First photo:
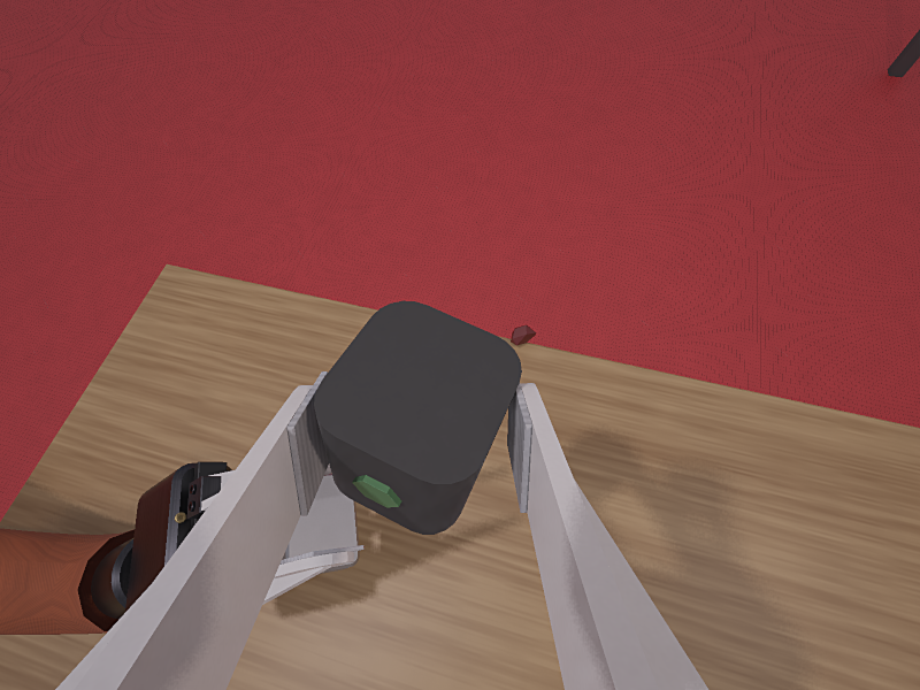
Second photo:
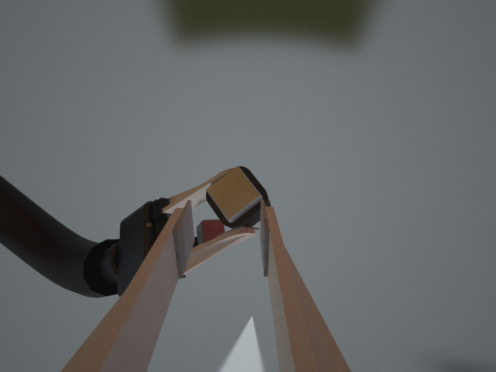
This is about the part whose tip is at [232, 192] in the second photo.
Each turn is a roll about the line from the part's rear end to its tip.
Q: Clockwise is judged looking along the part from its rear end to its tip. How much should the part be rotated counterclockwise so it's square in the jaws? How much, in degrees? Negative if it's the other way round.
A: 25
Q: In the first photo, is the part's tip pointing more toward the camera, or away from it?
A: away
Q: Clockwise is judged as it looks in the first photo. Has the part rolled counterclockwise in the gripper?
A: no
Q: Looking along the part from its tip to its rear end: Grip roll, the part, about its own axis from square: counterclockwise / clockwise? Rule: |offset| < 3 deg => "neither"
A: counterclockwise
